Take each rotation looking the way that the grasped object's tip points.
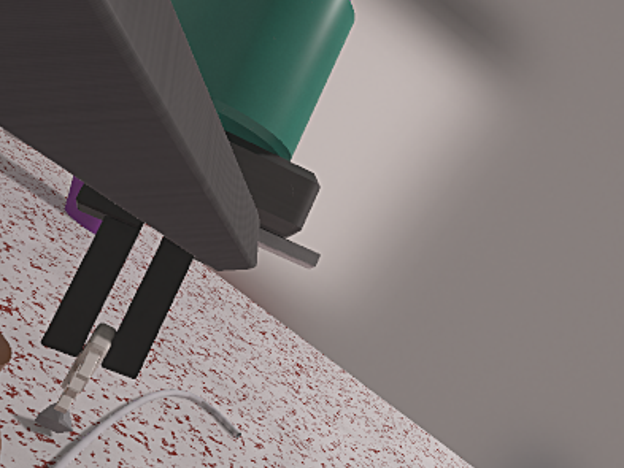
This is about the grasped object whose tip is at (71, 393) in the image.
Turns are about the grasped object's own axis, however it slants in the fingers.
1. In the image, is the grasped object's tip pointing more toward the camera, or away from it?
toward
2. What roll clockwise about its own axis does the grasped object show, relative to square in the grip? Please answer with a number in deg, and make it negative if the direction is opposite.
-6
